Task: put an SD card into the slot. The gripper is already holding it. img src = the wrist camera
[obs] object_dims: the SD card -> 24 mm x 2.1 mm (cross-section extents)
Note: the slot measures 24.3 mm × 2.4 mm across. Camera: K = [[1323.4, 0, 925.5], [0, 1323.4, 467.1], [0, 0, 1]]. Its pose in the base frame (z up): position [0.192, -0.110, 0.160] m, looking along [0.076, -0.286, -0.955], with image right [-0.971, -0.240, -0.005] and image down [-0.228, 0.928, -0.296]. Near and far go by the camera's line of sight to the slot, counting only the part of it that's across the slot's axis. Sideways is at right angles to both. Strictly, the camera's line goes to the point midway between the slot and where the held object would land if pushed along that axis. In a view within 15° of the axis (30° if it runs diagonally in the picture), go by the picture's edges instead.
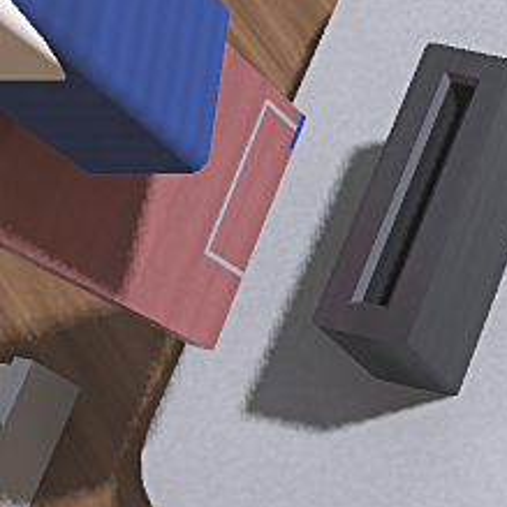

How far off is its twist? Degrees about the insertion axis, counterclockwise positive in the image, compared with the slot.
-2

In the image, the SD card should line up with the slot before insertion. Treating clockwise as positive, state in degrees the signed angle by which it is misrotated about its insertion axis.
+2°

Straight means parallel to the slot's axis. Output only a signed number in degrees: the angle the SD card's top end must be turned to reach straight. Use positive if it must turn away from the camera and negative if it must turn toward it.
3

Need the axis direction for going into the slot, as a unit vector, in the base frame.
[0.00, 0.00, -1.00]

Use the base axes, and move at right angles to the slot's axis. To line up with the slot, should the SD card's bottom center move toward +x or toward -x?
-x

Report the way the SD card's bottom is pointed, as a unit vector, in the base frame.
[-0.01, -0.10, -1.00]

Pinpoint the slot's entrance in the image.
(417, 187)

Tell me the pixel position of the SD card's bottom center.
(251, 230)

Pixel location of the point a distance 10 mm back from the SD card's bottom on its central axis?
(189, 186)

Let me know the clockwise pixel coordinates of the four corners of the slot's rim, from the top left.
(448, 77), (472, 82), (383, 304), (358, 298)

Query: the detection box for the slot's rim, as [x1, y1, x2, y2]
[358, 77, 472, 304]

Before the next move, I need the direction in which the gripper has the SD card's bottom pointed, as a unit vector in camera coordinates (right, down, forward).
[0.04, 0.21, 0.98]

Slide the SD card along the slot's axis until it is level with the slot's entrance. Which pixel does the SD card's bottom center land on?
(258, 236)

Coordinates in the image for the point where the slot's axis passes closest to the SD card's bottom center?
(412, 181)
